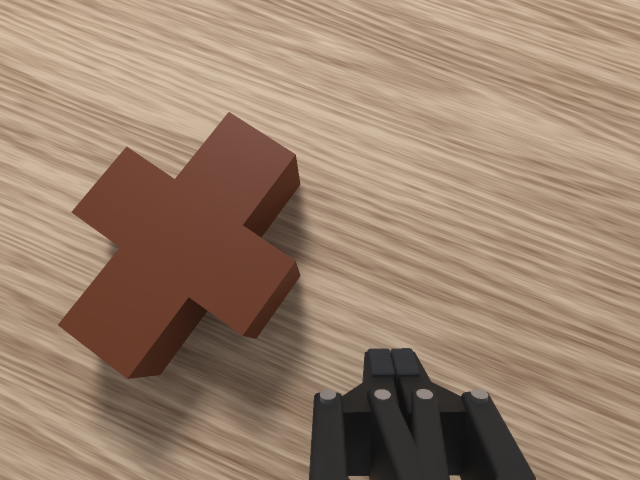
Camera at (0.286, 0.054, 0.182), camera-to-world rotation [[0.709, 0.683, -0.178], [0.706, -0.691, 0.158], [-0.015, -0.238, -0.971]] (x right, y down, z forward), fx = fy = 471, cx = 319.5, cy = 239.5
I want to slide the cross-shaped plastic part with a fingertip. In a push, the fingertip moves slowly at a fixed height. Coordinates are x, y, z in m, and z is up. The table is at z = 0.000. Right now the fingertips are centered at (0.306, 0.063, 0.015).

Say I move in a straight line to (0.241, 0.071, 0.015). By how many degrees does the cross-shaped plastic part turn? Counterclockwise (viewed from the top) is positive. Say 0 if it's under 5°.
12
